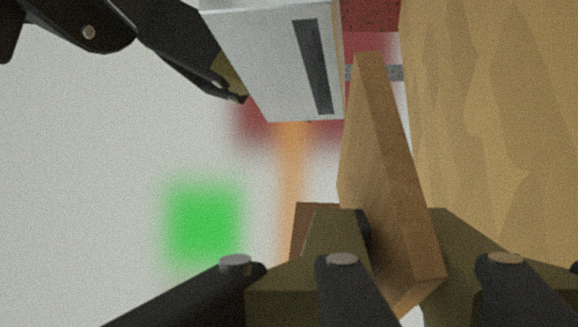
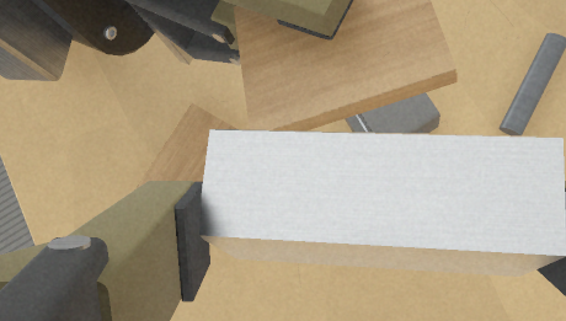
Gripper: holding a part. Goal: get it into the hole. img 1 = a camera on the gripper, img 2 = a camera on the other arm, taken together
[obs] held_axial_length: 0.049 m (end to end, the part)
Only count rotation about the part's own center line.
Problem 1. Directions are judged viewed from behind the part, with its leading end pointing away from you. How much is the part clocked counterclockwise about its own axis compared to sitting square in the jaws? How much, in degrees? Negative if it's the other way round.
-3
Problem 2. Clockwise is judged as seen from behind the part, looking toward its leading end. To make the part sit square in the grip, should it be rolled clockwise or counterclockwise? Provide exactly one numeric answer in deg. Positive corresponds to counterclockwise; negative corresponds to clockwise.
3
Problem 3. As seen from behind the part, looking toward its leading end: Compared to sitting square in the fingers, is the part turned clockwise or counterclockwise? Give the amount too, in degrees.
Clockwise, 3 deg
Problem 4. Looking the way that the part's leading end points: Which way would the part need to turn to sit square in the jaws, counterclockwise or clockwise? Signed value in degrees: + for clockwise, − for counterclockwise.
-3
